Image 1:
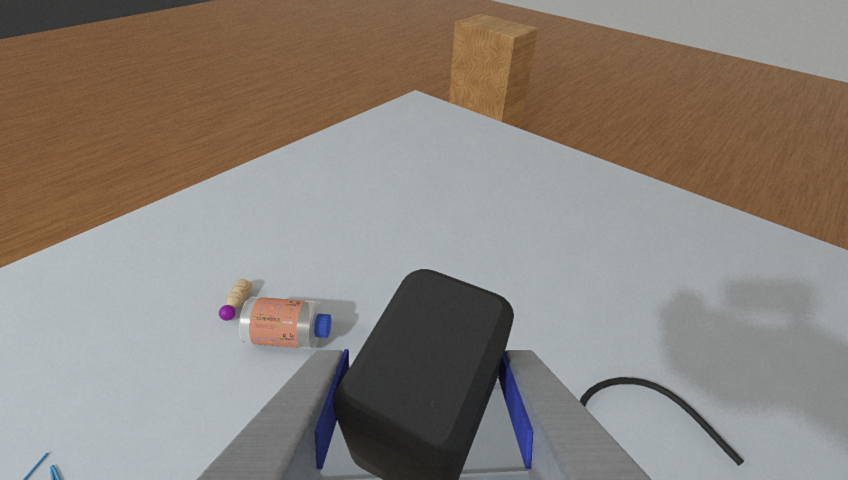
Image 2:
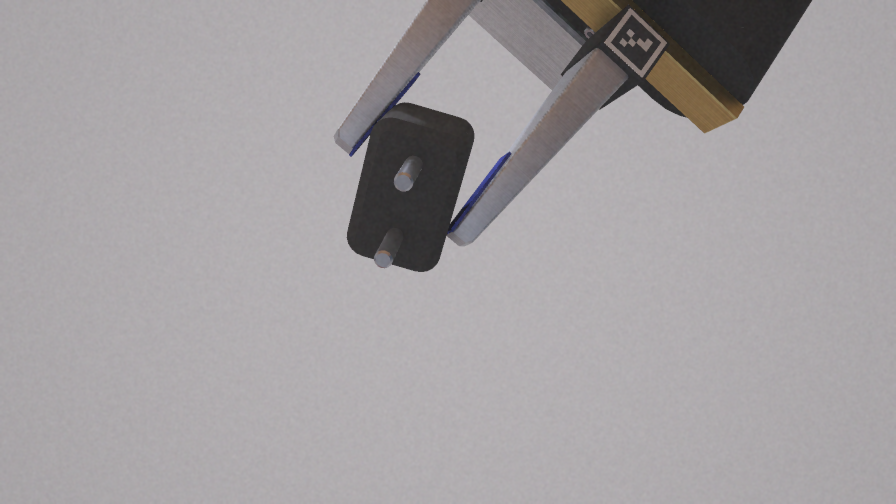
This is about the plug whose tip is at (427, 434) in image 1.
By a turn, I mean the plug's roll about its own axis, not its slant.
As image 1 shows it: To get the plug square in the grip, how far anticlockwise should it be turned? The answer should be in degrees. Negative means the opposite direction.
24.9
